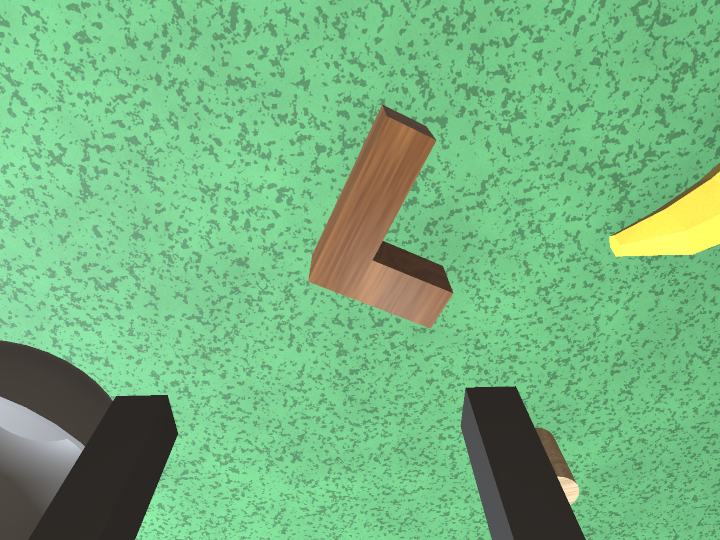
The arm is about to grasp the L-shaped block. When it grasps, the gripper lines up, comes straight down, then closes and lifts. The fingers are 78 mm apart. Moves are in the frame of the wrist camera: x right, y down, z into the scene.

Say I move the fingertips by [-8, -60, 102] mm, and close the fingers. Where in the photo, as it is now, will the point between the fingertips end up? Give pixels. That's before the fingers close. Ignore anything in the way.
[320, 224]

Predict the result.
It's held firmly, and lifts cleanly.

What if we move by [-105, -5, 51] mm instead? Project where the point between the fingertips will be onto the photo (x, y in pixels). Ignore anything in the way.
[54, 356]

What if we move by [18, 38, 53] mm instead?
[377, 468]
